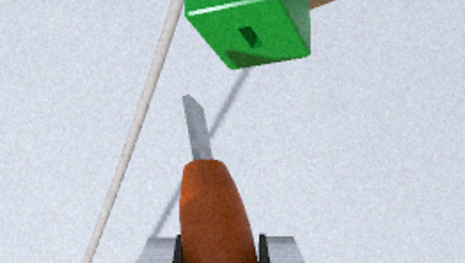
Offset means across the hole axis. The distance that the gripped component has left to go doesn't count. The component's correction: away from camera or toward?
Toward the camera.
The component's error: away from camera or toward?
Away from the camera.
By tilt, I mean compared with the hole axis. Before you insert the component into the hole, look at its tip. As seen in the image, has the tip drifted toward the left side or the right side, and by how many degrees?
The left side, 10 degrees
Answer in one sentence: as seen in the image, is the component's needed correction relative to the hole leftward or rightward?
Its needed correction is rightward.
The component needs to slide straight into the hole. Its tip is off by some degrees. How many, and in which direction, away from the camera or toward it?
3 degrees, away from the camera.
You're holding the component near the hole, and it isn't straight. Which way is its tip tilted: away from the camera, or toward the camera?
away
